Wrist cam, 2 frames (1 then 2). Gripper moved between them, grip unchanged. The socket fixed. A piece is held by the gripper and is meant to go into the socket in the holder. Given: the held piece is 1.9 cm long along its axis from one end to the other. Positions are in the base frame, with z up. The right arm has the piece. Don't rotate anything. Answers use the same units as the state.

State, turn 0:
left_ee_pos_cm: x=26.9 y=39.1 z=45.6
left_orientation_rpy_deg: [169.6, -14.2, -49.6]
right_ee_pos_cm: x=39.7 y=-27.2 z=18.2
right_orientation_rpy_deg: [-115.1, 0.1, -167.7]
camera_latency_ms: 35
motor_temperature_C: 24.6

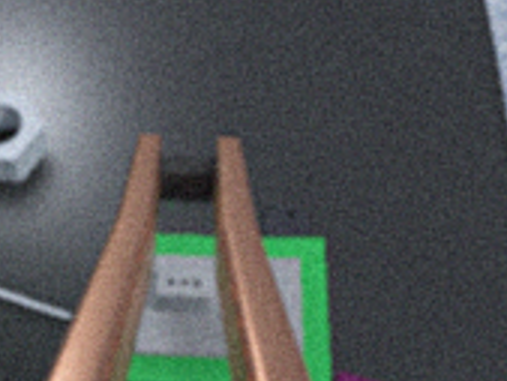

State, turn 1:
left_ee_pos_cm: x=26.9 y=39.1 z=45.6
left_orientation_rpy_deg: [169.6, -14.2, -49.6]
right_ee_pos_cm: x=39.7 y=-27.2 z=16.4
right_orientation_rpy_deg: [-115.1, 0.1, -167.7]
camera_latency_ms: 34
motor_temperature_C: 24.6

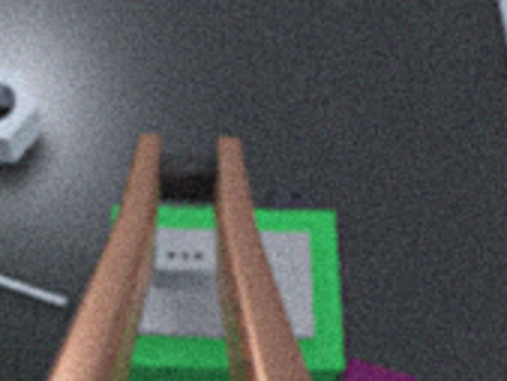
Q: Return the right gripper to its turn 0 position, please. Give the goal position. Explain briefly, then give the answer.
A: Now at x=39.7 y=-27.2 z=16.4
Move by x=0.0 y=0.0 z=1.8
x: 39.7 + 0.0 = 39.7
y: -27.2 + 0.0 = -27.2
z: 16.4 + 1.8 = 18.2
Answer: x=39.7 y=-27.2 z=18.2
